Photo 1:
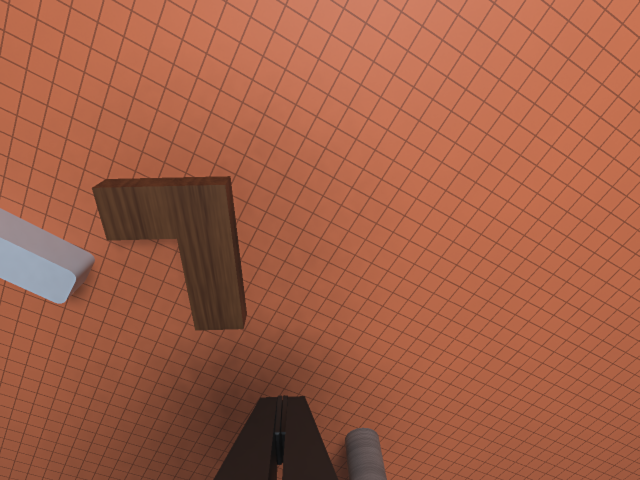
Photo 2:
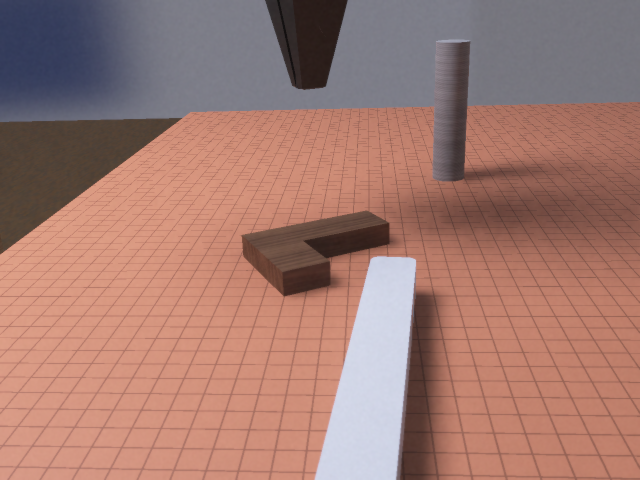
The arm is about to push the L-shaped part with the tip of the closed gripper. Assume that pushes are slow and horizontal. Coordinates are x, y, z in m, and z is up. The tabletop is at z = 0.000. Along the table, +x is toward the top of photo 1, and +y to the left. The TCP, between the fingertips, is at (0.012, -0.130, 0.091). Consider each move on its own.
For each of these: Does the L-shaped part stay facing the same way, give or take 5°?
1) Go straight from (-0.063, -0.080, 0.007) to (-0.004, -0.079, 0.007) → Yes
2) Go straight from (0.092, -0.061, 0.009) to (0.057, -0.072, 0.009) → Yes
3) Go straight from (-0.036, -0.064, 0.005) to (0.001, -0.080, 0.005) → No
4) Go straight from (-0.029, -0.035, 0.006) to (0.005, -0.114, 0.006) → No
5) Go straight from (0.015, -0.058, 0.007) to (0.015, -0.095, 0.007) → No
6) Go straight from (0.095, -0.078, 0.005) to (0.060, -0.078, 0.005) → Yes
